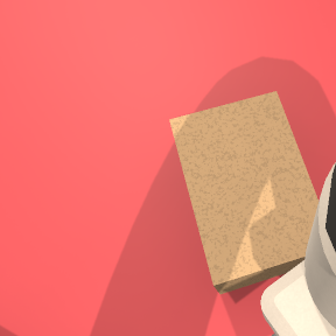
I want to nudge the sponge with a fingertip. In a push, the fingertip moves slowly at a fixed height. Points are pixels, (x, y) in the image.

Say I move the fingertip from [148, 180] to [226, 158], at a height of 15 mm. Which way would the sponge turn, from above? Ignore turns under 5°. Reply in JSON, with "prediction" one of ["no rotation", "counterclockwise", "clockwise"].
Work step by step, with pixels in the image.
In the image, it goes mostly right.
The center of mass is at [249, 189].
The push's line passes above the center of mass.
Pushing right, above the center of mass, turns it clockwise.
Answer: {"prediction": "clockwise"}
